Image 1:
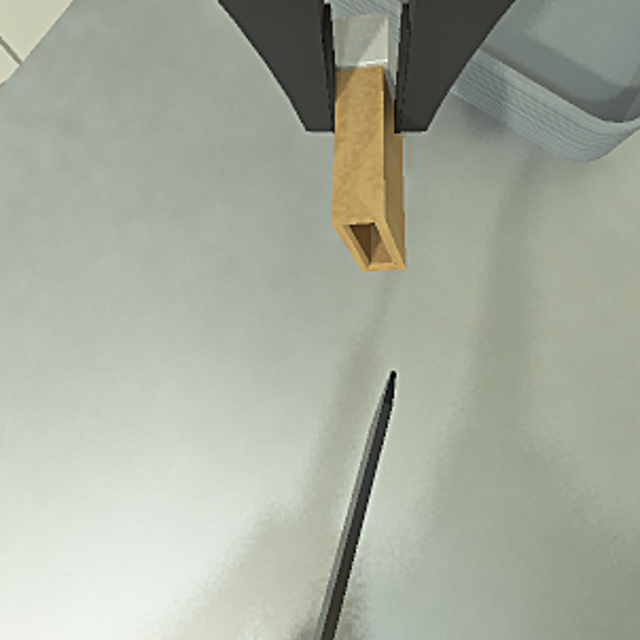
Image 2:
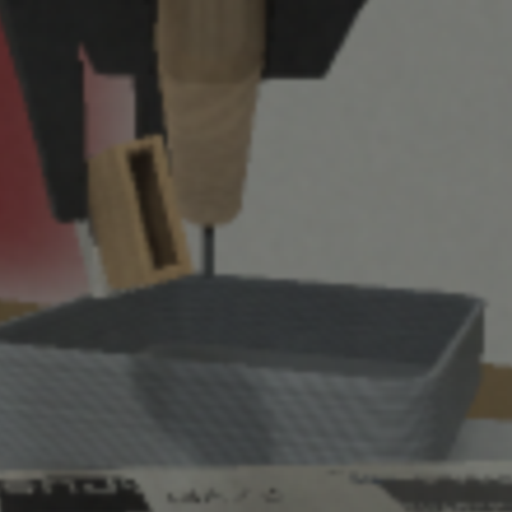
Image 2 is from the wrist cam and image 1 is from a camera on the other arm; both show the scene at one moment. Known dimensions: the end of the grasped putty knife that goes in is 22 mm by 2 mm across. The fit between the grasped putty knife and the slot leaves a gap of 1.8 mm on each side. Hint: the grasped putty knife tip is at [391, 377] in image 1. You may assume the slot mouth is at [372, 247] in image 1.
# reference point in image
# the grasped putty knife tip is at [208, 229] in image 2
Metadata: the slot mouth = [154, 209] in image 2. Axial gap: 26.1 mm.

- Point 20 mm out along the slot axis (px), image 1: [372, 340]
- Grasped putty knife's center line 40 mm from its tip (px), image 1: [331, 606]
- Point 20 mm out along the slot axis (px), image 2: [178, 201]
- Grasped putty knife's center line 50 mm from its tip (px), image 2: [208, 178]
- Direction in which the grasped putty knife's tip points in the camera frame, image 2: [-0.03, 0.23, 0.97]
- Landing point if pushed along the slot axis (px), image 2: [173, 237]
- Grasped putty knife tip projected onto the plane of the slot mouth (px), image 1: [389, 257]

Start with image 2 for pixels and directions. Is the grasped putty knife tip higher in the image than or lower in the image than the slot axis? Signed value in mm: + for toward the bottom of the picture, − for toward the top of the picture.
7

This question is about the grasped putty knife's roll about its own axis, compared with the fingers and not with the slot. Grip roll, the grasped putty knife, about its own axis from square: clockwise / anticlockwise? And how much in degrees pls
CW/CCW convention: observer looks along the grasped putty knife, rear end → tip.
0 degrees

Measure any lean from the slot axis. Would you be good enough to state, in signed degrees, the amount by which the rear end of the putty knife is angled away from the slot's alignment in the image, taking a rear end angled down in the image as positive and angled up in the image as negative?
-10°

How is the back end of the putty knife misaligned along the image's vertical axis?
Tilted up

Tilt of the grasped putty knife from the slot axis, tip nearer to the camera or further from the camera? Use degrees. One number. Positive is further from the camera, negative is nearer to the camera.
14

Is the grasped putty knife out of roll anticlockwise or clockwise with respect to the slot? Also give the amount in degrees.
Clockwise, 16 degrees

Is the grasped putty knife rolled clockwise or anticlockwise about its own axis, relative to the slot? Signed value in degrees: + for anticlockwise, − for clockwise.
-16

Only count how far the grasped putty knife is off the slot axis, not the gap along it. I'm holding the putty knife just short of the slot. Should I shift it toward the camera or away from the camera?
I should shift it toward the camera.

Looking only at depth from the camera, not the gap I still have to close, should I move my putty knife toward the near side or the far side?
Toward the near side.

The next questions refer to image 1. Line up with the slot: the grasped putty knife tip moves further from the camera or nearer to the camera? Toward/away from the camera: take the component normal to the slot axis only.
Nearer

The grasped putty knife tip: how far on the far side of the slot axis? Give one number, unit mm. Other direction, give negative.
6
